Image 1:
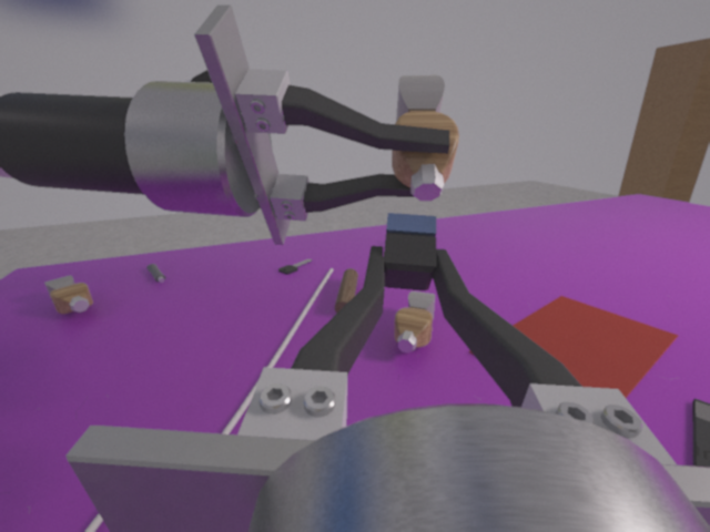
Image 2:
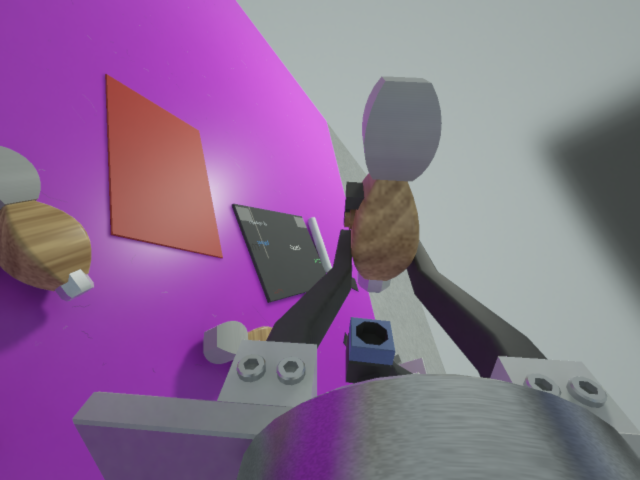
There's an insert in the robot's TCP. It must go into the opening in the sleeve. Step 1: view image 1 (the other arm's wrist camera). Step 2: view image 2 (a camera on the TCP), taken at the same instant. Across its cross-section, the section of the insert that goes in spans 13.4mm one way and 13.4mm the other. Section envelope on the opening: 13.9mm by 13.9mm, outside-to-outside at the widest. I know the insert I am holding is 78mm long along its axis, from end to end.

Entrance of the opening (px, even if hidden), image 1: (409, 227)
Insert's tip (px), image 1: (427, 192)
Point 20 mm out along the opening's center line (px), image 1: (411, 190)
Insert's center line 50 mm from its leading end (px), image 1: (420, 119)
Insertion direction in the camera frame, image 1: [-0.12, 0.87, -0.48]
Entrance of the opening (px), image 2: (371, 332)
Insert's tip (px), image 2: (372, 283)
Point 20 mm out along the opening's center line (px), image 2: (379, 296)
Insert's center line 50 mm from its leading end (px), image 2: (390, 171)
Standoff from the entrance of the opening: 21 mm
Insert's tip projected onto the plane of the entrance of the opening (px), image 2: (365, 321)
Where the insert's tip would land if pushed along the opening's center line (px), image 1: (426, 232)
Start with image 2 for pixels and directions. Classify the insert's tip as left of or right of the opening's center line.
Left
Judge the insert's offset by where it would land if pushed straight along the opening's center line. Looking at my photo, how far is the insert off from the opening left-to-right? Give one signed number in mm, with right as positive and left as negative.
-4 mm
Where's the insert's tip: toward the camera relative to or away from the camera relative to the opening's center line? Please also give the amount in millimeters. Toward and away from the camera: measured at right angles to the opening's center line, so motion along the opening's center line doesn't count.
Away, 6 mm
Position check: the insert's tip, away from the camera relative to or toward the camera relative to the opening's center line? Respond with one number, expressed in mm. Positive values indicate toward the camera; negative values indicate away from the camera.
-6
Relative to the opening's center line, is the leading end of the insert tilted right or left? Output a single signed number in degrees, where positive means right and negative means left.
0.9
